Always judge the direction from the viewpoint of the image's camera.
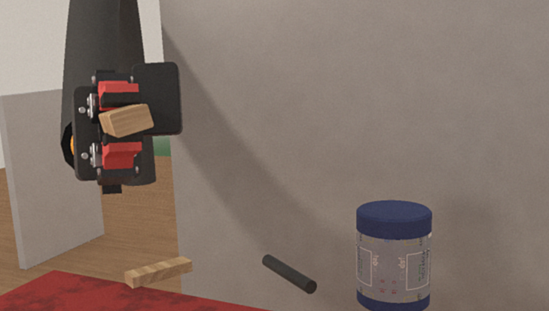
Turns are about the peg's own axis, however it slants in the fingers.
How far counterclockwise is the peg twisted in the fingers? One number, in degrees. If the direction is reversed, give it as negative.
16
